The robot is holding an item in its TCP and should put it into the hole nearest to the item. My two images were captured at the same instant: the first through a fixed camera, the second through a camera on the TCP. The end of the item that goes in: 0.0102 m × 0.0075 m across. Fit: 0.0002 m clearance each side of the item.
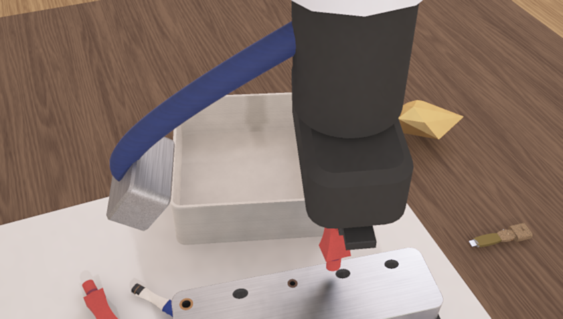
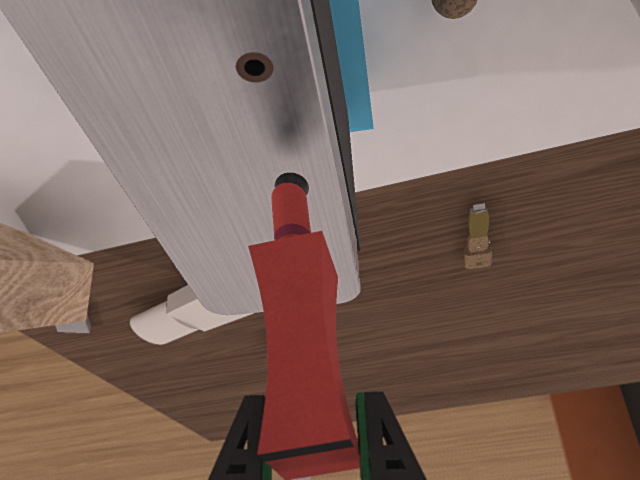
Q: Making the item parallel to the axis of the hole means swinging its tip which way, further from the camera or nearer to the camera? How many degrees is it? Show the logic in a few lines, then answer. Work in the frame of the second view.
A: Tip at x=289, y=197
50 mm back along its center line: x=311, y=427
If it were straight, that would be at x=291, y=430
The difference has a component of 1.8 px nearer to the camera
At about 1.84 px/mm, that's 1.8 / 1.84 = 1.0 mm
Its tail end leans asin(1.0 / 50) = 1° that way, so its tip points further from the camera
So: nearer, 1°
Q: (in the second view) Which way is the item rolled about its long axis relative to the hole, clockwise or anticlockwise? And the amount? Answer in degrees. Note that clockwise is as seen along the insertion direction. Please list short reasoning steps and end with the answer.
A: Across its tip, its midline runs from x=273, y=200 to x=304, y=193
Matched to the hole, that would run from x=272, y=200 to x=305, y=194
So it's rolled about 2° anticlockwise
So: anticlockwise, 2°
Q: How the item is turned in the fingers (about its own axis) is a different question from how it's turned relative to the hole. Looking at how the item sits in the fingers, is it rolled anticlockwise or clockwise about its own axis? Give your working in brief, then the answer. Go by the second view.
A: Across its tip, its midline runs from x=273, y=200 to x=304, y=193
Square in the fingers, that would run from x=272, y=198 to x=305, y=195
So it's rolled about 11° anticlockwise
So: anticlockwise
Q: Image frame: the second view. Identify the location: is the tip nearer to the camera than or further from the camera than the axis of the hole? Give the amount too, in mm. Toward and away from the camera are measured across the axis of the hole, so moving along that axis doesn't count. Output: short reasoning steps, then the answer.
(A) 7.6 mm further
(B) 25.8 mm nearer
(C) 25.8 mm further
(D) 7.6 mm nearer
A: The second view: tip at x=289, y=197, hole at x=291, y=187
The first view: tip at x=333, y=267, hole at x=342, y=273
Let g be the gap along the axis, d the offset away from the second view's camera, and s the offset to the right in the second view
s ≈ -0.7 mm
In the second view it looks 2.2 mm out along the axis: 0.77 g + 0.64 d = 2.2
In the first view it looks -7.1 mm across the axis (right is positive): 0.96 d - 0.26 s = -7.1
Solving: g = 9.2 mm, d = -7.6 mm
So: D
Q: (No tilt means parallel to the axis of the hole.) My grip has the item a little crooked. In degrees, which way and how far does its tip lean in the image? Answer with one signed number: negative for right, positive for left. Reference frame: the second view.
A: 4°
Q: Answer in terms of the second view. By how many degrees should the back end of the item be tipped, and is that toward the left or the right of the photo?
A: 4°, toward the left.
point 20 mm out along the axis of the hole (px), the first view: x=345, y=256
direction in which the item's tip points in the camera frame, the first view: [-0.01, 0.76, 0.65]
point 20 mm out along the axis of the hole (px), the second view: x=292, y=259
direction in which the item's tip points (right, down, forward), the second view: [-0.11, -0.81, 0.58]
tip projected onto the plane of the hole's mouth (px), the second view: x=288, y=165
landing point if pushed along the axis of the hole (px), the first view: x=332, y=274
